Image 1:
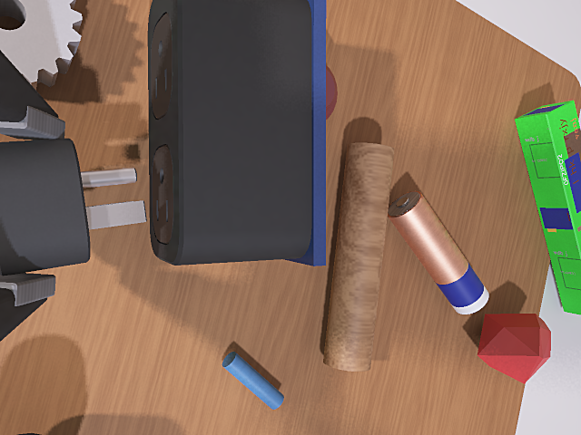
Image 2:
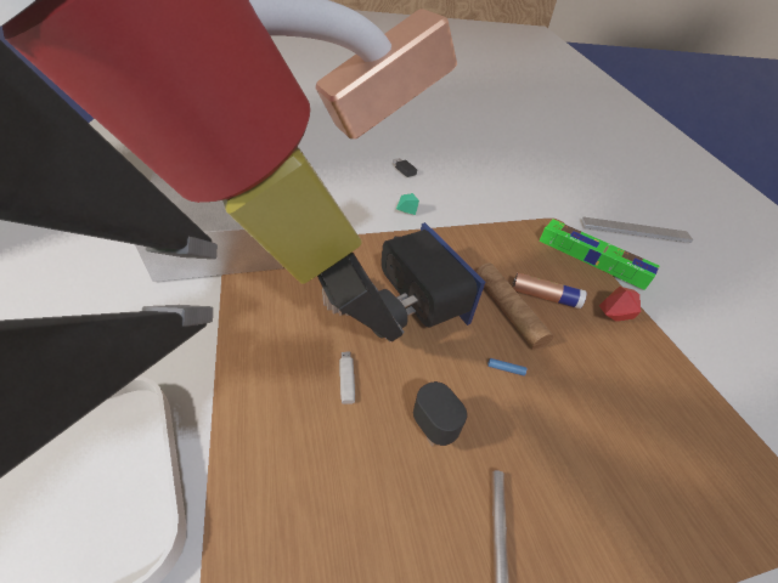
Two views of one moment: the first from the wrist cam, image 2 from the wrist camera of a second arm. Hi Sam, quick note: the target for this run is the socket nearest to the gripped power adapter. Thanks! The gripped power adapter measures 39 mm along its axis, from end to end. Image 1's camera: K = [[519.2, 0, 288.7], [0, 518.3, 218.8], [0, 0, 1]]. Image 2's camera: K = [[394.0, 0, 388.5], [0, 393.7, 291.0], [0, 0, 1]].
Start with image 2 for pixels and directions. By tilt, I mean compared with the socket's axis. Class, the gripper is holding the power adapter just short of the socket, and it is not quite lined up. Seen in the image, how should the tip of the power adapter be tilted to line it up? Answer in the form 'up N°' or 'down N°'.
down 5°
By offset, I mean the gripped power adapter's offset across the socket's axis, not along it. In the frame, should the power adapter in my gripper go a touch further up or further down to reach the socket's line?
down
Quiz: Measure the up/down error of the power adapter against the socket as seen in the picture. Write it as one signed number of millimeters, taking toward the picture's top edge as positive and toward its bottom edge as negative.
+2.7 mm
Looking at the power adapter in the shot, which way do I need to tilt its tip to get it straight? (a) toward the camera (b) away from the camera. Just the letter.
a
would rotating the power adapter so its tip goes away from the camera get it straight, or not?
no
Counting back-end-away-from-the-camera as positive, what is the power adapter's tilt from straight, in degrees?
-5 degrees
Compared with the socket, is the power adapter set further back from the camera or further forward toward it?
Further forward
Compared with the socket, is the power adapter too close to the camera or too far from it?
Too close
